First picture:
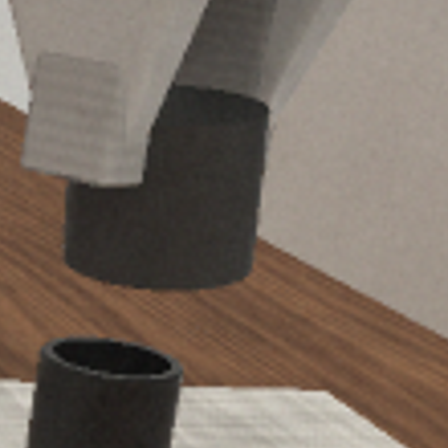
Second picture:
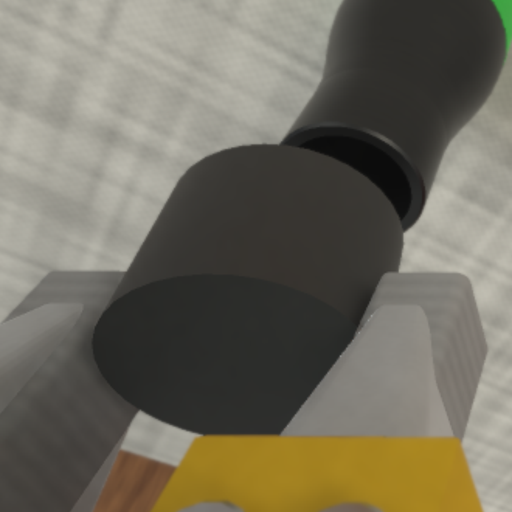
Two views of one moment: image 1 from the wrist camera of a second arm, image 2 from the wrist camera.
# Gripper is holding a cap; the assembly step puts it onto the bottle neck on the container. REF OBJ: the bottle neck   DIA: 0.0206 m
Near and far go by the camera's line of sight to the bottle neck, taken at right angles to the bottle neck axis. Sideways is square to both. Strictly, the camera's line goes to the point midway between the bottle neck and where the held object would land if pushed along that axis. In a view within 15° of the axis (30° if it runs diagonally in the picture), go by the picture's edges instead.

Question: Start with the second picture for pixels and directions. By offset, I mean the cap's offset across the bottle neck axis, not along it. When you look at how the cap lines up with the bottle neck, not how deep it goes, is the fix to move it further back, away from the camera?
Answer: Yes

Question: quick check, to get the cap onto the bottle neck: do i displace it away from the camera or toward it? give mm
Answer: away from the camera, 2 mm

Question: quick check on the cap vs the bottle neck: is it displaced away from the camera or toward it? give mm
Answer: toward the camera, 2 mm

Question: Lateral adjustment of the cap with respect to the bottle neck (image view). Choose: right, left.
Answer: Right

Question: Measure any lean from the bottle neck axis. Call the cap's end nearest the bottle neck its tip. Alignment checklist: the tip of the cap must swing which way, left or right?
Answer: right
